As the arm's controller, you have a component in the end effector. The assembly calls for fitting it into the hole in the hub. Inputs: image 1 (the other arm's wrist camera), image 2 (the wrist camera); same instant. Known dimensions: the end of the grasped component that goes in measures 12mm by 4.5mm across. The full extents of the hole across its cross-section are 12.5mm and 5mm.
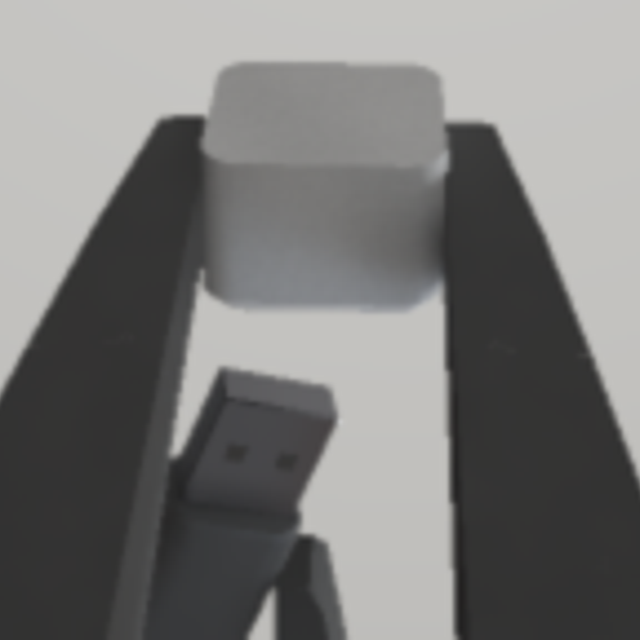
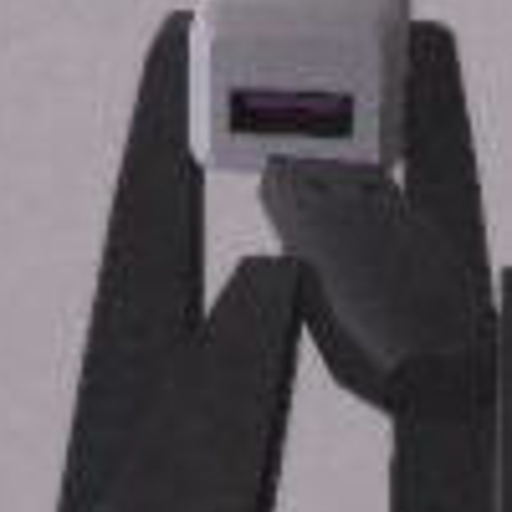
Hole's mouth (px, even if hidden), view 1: (326, 272)
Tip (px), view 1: (280, 391)
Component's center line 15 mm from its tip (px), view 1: (221, 517)
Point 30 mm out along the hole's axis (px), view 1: (321, 547)
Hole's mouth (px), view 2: (291, 113)
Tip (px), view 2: (321, 179)
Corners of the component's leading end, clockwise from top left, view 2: (267, 151), (386, 162), (373, 205), (255, 195)
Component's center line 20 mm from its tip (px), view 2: (388, 296)
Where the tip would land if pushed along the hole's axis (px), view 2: (333, 113)
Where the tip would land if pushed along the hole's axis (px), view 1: (281, 269)

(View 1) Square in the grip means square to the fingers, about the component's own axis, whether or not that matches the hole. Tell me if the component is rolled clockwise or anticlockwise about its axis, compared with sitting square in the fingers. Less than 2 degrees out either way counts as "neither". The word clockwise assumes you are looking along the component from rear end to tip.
Clockwise

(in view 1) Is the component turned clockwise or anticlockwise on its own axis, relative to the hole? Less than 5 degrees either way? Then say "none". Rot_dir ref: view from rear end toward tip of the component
Clockwise

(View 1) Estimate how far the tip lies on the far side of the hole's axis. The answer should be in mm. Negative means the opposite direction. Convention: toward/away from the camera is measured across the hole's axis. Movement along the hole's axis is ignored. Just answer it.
0.4

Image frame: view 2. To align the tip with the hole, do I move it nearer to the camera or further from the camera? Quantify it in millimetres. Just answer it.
1.0 mm further

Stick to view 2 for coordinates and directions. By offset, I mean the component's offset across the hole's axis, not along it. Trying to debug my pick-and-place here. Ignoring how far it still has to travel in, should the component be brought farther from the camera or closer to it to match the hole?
Farther
